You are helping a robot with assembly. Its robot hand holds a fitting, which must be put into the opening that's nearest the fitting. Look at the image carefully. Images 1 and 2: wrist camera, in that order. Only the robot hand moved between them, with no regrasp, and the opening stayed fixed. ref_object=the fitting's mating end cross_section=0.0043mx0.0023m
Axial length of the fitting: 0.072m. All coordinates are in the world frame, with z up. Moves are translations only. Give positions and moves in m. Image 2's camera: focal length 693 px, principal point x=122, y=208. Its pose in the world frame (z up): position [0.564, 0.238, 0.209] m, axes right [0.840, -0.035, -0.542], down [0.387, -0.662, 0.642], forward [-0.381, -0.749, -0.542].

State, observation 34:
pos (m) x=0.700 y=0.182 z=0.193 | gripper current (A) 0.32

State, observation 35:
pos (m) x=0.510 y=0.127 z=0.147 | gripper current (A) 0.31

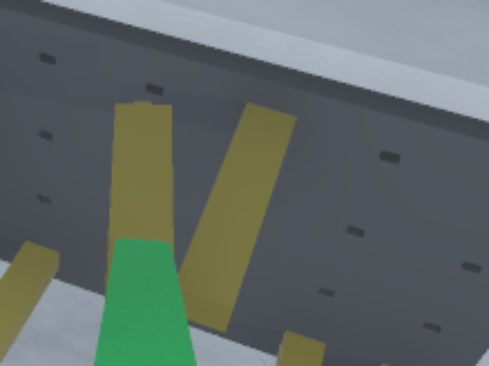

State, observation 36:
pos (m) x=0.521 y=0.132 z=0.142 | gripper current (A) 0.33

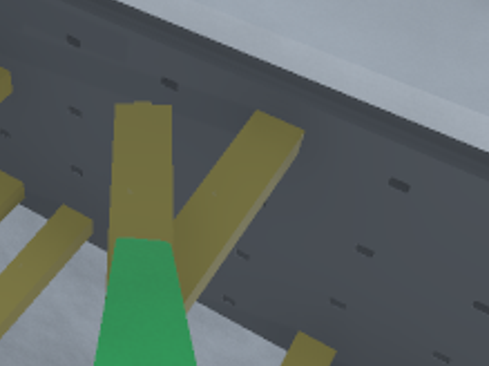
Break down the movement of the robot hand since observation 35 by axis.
x=0.011 y=0.005 z=-0.005
